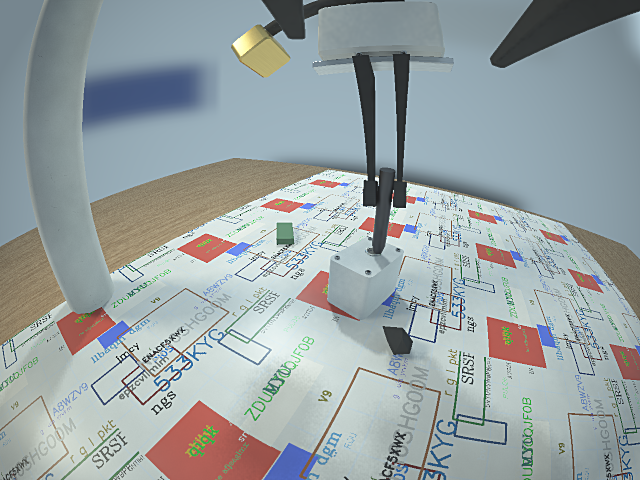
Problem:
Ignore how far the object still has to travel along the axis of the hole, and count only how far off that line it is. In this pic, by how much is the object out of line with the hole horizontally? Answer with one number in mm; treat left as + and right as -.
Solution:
-3.5 mm
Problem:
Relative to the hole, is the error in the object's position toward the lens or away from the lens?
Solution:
Toward the lens
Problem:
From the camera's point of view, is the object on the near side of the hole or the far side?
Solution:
The near side.
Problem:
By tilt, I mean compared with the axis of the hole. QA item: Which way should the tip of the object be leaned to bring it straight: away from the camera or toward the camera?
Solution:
The tip should be leaned 6.2° toward the camera.
